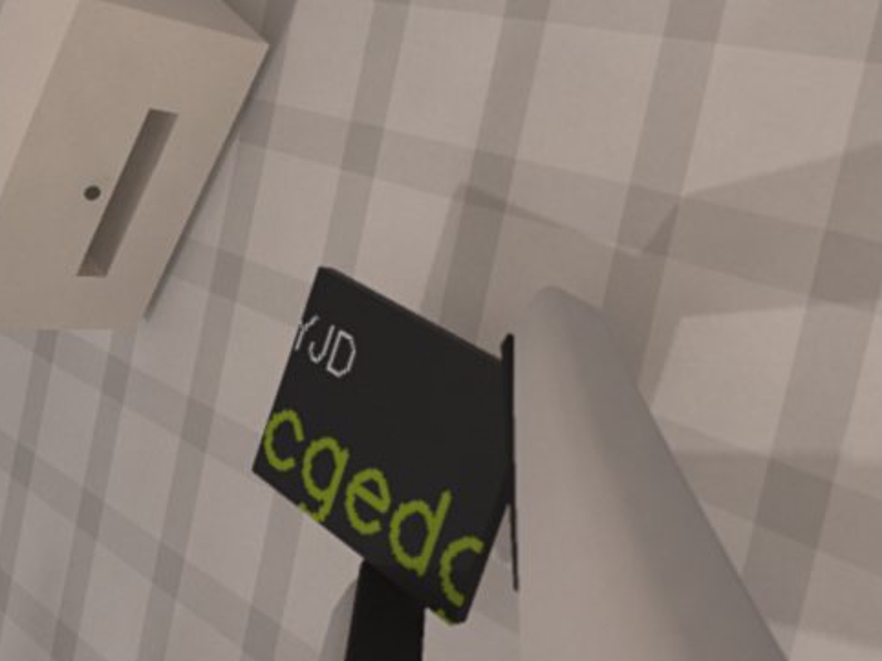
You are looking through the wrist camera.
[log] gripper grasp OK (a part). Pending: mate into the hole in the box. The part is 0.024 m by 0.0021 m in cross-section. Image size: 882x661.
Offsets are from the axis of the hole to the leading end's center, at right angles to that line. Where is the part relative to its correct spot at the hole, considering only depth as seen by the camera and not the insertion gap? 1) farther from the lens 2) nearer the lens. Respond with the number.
2

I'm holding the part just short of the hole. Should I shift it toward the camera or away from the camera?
I should shift it away from the camera.

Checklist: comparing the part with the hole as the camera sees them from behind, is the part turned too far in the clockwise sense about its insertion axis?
Yes

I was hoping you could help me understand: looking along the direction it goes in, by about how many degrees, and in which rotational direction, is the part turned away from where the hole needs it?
3° clockwise

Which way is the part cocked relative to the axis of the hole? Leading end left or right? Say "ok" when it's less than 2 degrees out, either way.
left

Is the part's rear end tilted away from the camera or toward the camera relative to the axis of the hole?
toward

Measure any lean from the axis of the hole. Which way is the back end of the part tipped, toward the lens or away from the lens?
Toward the lens

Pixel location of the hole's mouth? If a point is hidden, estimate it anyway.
(126, 196)

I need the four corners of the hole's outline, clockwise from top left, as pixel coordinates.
(149, 108), (179, 113), (105, 277), (75, 276)

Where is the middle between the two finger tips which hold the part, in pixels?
(462, 467)

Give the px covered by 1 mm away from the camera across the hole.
5.8

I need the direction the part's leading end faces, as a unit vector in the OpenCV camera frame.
[-0.74, -0.32, 0.59]

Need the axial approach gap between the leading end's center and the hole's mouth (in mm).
42.0 mm

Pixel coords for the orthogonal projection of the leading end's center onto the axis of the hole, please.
(287, 399)

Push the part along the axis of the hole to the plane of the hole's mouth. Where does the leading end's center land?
(126, 166)
